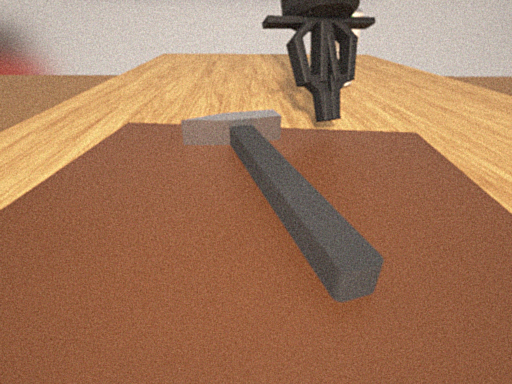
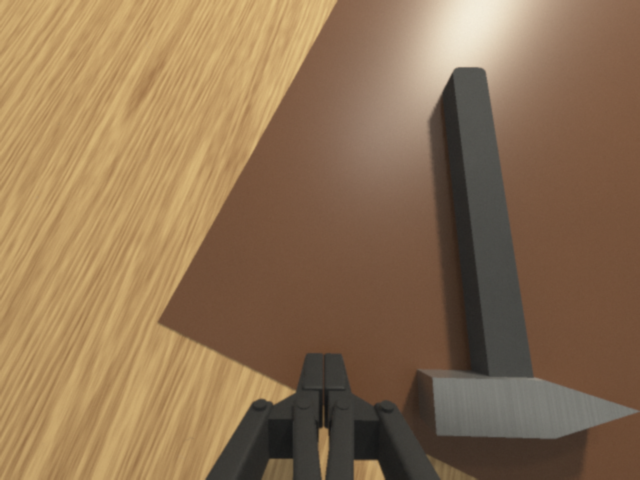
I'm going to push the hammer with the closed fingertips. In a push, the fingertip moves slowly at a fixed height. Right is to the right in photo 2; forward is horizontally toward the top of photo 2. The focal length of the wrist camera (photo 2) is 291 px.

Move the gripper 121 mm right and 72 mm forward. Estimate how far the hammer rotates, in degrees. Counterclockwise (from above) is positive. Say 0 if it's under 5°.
-34

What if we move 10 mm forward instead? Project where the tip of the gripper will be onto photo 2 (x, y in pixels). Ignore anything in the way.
(323, 348)

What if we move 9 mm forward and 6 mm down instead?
(323, 348)
